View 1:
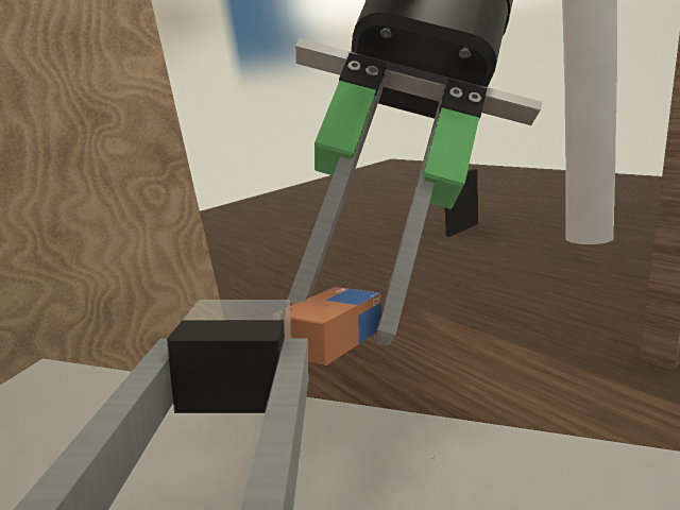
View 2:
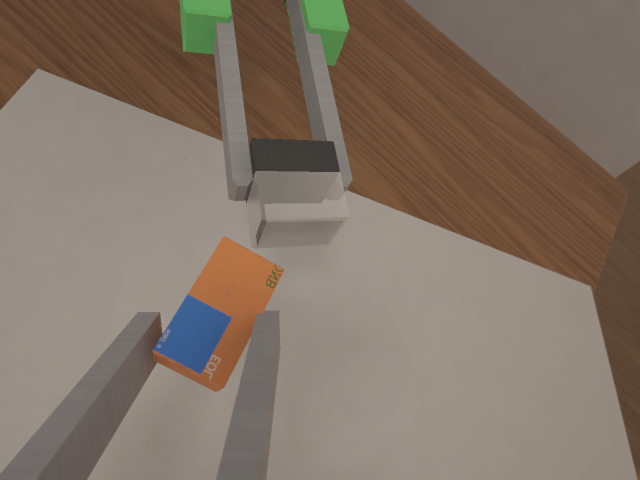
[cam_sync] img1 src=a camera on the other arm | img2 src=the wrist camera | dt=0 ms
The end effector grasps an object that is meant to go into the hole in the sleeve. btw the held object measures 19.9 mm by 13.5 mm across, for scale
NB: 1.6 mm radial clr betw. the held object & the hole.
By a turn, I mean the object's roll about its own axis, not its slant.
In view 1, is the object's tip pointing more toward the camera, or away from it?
Toward
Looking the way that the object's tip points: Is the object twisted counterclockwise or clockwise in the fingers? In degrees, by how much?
Clockwise, 19 degrees
